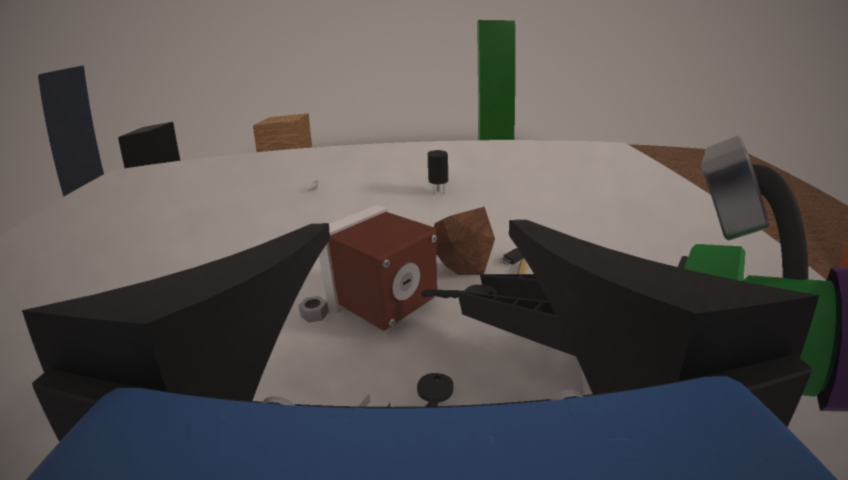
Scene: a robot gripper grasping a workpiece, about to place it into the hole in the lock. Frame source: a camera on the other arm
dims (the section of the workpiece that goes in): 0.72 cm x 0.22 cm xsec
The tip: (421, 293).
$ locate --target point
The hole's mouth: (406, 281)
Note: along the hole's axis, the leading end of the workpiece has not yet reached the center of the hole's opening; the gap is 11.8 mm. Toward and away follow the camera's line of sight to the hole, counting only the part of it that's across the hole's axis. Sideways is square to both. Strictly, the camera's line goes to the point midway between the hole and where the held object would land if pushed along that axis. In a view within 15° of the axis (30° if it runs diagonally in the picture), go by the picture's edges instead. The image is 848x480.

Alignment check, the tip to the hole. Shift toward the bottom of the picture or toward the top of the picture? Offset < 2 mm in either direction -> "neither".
Up

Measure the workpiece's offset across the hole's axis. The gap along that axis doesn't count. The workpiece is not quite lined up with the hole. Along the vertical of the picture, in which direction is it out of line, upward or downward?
Downward

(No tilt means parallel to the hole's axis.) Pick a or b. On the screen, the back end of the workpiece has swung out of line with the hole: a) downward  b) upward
b

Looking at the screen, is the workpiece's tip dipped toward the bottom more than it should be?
Yes

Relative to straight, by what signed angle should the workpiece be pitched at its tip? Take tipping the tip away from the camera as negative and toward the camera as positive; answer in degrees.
-24.1°

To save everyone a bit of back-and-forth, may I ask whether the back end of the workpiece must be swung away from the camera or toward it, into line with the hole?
Toward

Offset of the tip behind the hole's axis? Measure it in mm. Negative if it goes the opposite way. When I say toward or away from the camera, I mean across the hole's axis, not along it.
+4.7

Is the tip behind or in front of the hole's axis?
Behind

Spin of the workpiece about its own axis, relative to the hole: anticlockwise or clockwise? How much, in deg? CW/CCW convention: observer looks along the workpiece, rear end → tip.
Unclear from this view: somewhere between 20.0 degrees clockwise and 15.0 degrees anticlockwise. A closer look or another angle would help.

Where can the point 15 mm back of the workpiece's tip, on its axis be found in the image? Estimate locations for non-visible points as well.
(444, 294)

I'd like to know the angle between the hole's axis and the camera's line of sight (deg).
52.3

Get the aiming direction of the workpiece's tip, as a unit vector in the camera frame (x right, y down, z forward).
[-0.98, -0.01, 0.18]

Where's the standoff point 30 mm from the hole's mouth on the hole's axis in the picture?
(441, 297)

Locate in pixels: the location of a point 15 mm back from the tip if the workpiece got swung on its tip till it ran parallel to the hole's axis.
(439, 301)

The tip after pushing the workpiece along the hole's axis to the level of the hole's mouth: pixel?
(408, 287)
